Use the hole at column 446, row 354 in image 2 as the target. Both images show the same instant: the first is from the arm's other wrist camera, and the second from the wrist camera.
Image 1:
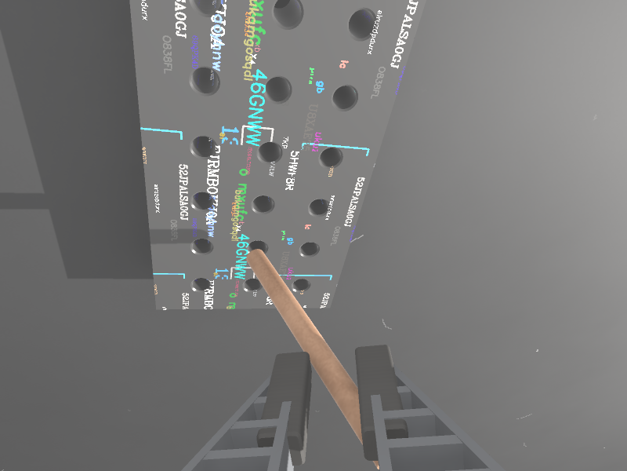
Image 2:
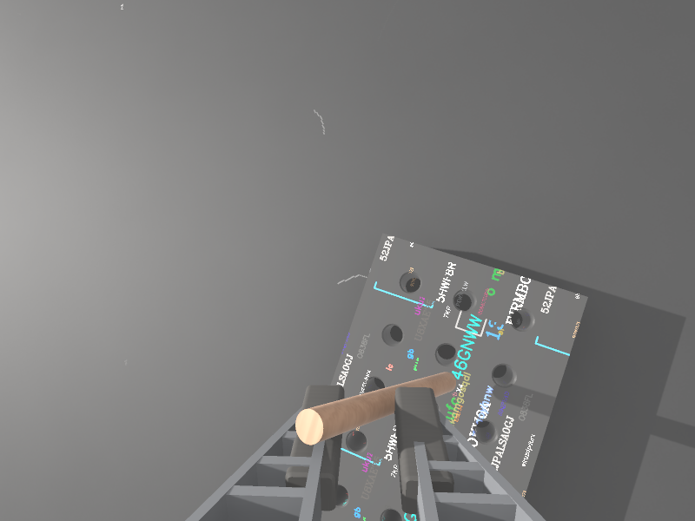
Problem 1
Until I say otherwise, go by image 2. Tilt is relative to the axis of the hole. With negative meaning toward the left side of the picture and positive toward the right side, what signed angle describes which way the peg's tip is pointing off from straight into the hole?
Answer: +19°
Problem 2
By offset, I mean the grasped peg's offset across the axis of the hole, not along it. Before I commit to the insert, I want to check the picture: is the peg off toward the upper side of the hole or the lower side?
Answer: It's off toward the lower side in the picture.
